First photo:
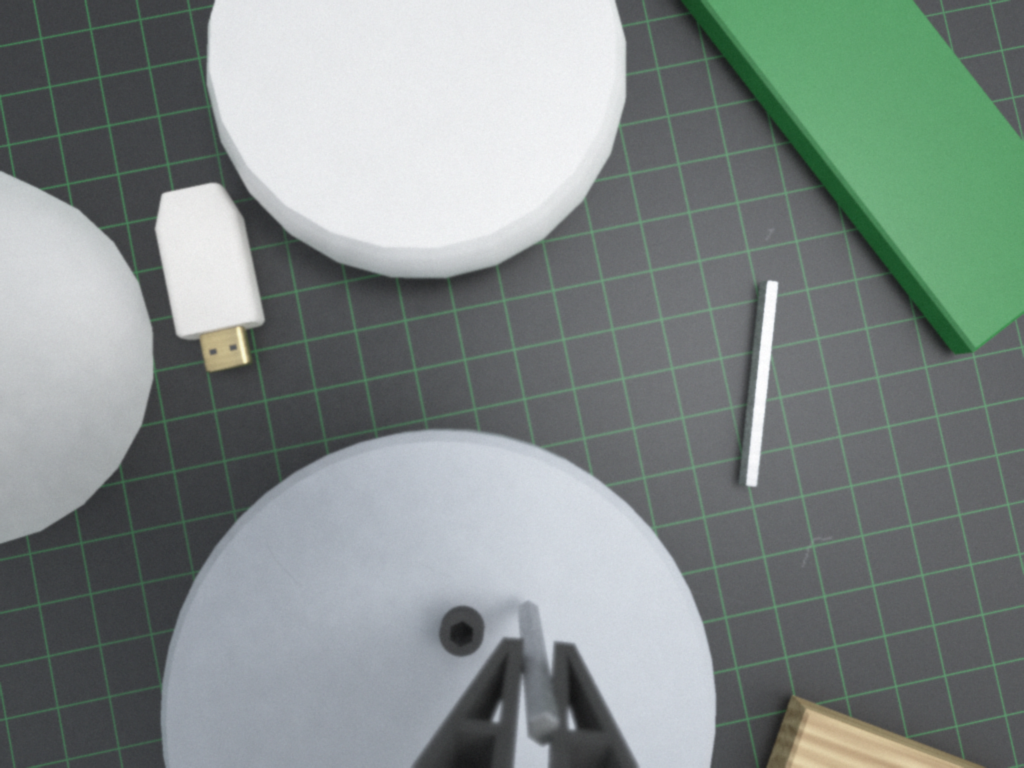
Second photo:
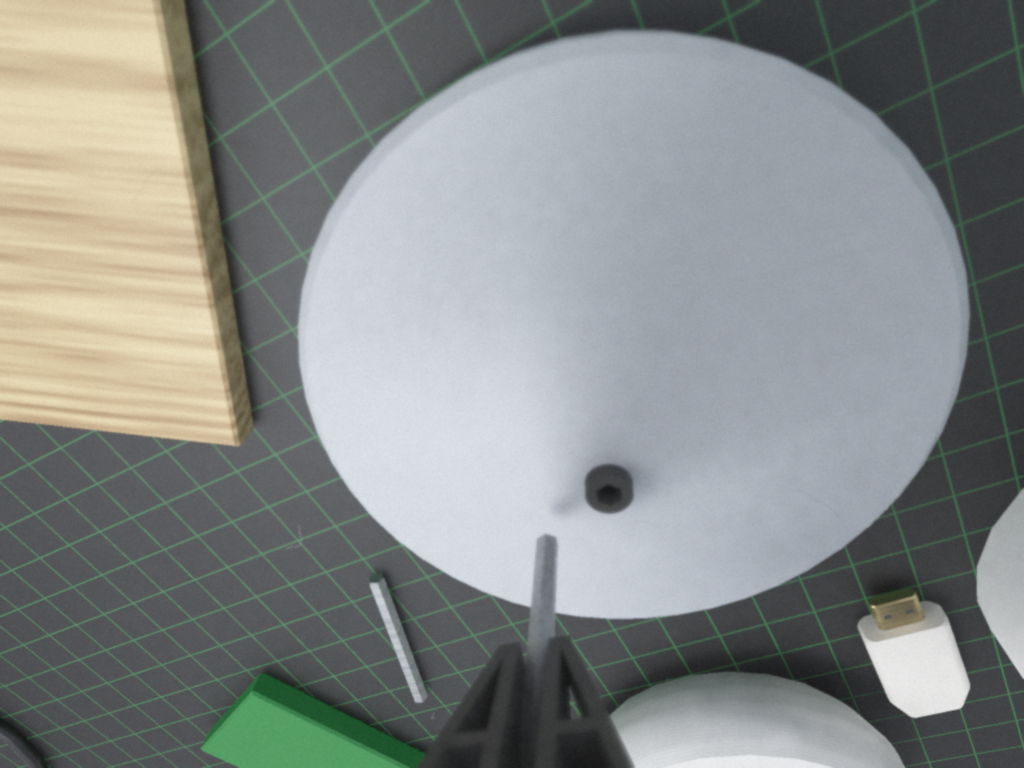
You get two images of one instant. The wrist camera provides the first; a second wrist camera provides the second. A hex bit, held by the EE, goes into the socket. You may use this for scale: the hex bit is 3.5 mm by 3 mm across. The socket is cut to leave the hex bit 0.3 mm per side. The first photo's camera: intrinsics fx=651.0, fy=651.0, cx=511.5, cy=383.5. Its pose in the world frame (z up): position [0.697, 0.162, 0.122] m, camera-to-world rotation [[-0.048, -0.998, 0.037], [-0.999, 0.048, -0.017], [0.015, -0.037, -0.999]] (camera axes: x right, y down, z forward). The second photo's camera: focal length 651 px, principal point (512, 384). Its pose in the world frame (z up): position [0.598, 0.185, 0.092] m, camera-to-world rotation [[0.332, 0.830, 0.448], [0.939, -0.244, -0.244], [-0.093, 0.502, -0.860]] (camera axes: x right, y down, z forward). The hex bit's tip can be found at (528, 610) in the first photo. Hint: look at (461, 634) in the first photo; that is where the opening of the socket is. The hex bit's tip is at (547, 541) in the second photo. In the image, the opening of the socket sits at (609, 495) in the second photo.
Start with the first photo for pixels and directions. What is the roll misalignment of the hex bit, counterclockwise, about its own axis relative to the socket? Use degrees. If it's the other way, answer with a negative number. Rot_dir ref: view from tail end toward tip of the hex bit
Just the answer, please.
2

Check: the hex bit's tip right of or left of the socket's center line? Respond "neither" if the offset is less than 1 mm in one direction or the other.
right

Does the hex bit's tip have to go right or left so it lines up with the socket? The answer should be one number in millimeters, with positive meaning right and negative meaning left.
-10.5

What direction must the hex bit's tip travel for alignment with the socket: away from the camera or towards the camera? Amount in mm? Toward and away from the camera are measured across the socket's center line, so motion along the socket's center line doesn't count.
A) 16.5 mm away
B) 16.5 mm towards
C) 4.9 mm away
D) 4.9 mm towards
C

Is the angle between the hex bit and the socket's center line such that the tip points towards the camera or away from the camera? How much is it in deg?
0°
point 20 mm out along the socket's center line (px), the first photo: (452, 686)
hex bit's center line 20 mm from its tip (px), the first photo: (534, 659)
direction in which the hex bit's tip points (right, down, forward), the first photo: [-0.02, 0.04, 1.00]
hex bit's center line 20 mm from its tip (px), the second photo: (540, 652)
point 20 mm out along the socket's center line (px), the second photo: (615, 600)
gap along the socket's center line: 2.8 mm
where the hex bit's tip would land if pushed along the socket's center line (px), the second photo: (548, 528)
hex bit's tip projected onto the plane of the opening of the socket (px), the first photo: (527, 605)

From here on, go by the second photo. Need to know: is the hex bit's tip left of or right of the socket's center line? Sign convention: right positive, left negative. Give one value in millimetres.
-9.3

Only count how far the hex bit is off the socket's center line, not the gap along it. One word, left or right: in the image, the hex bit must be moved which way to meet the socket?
right
